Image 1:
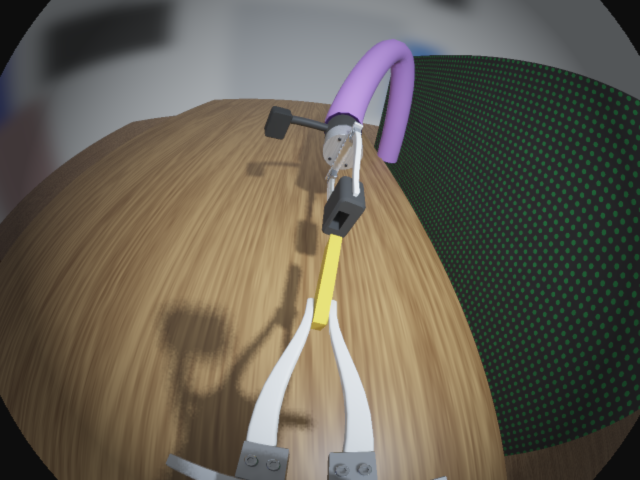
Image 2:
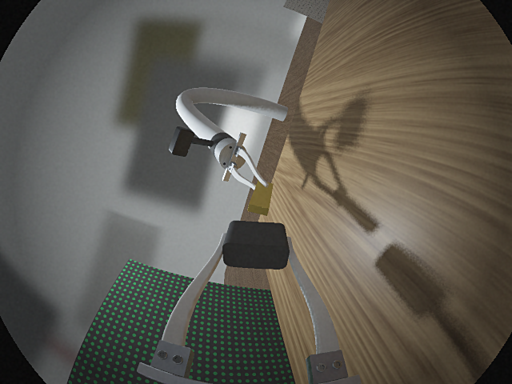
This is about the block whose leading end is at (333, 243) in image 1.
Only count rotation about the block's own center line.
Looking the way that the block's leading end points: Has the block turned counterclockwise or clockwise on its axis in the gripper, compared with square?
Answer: clockwise
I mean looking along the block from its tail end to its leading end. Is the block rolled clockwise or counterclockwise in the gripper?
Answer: clockwise
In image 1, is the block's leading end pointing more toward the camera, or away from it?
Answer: away
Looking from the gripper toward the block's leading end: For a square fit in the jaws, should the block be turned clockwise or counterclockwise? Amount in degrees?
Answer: counterclockwise, 11 degrees
